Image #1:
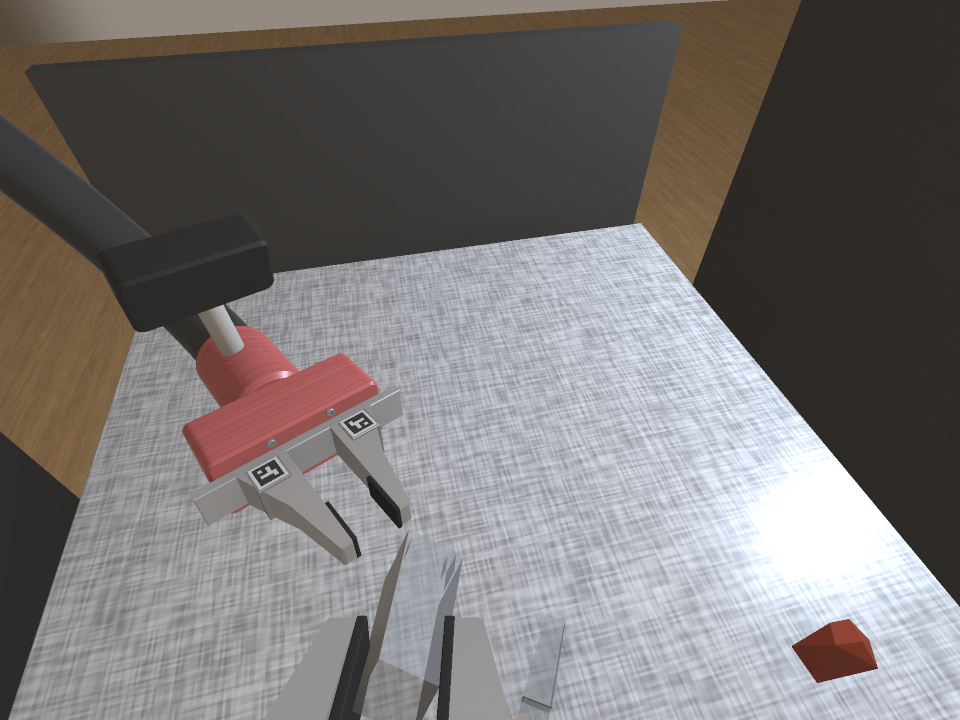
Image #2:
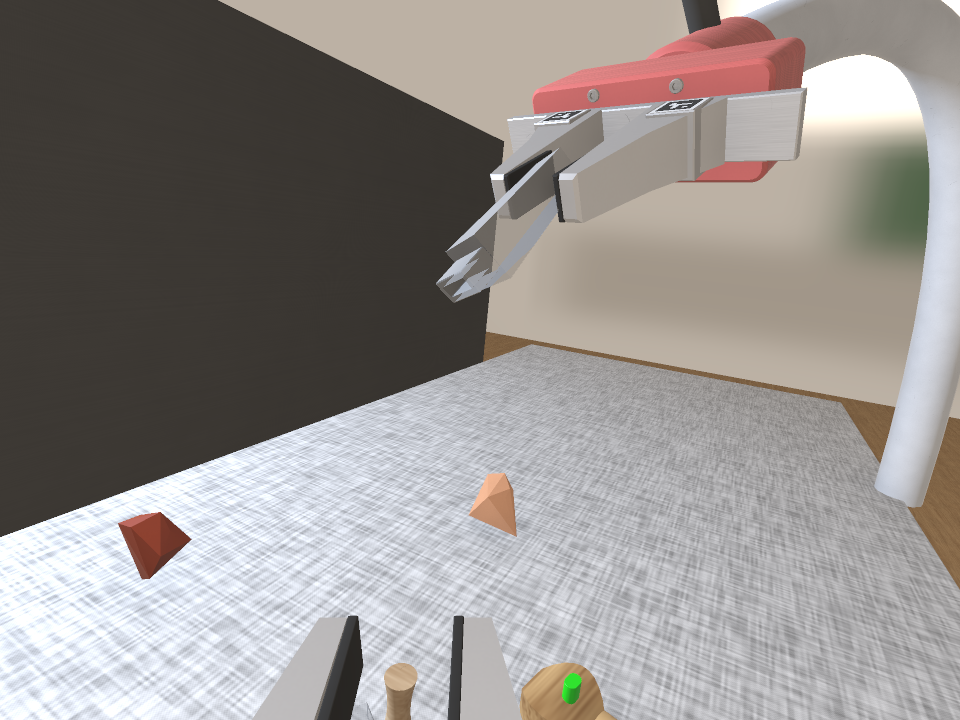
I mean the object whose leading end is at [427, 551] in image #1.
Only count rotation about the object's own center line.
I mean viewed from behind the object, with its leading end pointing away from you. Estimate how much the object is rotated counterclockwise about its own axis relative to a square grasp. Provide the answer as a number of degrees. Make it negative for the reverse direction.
-26.5

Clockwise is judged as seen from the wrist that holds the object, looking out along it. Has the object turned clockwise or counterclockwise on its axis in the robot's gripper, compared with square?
clockwise

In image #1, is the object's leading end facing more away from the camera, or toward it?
away

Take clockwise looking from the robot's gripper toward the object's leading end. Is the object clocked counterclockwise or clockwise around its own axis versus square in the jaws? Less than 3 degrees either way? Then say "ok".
clockwise

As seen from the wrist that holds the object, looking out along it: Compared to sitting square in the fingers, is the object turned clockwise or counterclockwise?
clockwise
